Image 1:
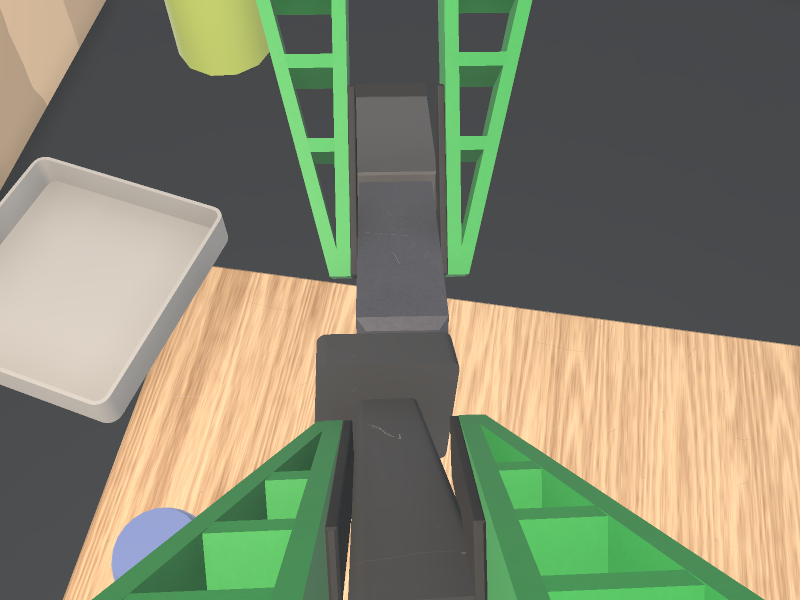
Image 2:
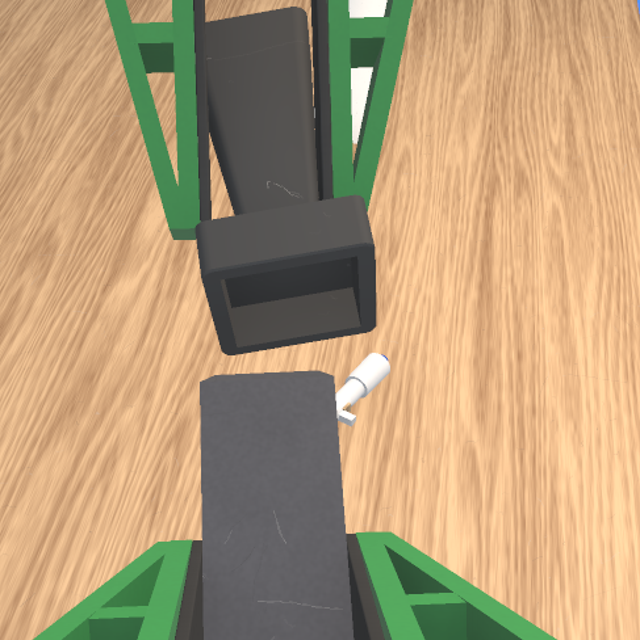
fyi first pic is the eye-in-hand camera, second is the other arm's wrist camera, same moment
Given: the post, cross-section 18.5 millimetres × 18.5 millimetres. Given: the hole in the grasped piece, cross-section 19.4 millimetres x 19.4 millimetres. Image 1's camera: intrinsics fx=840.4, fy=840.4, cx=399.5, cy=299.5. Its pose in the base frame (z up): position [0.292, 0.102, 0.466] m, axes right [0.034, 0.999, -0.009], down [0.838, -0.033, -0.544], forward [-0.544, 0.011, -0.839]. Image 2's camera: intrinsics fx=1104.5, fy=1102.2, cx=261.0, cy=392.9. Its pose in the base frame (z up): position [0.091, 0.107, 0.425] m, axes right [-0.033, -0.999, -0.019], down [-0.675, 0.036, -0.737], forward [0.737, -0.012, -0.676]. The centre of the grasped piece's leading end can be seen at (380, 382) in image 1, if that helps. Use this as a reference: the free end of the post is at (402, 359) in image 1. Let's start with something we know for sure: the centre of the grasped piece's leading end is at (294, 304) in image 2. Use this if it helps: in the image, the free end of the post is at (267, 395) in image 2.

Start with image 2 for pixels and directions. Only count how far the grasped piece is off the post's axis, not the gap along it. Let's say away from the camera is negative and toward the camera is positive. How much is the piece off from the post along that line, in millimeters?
+4.5 mm

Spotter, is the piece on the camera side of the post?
Yes

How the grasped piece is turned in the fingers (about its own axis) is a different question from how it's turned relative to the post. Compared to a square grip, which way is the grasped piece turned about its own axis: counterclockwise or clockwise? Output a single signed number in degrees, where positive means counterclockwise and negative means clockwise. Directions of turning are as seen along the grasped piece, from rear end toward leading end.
-6

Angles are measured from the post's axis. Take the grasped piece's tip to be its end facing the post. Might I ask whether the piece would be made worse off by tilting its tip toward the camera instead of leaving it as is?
Yes

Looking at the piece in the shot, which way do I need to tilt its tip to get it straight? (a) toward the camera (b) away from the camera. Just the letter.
b

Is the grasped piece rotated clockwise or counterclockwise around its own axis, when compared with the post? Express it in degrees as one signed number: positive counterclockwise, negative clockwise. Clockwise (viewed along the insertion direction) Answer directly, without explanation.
-4

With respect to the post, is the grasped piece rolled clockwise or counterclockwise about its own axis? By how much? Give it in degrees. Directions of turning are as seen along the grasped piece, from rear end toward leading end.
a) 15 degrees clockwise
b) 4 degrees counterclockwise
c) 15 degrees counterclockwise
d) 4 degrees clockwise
d

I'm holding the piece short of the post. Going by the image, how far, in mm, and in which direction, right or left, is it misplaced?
4.6 mm, right

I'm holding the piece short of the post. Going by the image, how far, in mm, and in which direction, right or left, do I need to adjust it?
4.6 mm, left

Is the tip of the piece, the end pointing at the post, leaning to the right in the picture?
Yes
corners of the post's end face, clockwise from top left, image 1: (366, 331), (439, 330), (437, 385), (367, 386)
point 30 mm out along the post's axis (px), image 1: (408, 469)
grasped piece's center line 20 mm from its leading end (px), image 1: (393, 463)
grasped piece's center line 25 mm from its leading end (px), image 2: (270, 171)
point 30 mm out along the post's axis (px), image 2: (260, 224)
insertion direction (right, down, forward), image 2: [0.04, 0.90, -0.44]
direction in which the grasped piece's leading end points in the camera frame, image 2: [0.14, 0.88, -0.46]
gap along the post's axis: 12.4 mm
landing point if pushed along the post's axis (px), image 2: (298, 379)
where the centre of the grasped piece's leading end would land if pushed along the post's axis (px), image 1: (380, 341)

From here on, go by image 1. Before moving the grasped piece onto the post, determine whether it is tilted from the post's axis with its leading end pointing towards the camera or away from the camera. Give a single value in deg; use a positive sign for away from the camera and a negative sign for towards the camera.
-2

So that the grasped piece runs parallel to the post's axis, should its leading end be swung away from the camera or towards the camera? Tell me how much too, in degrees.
2 degrees away
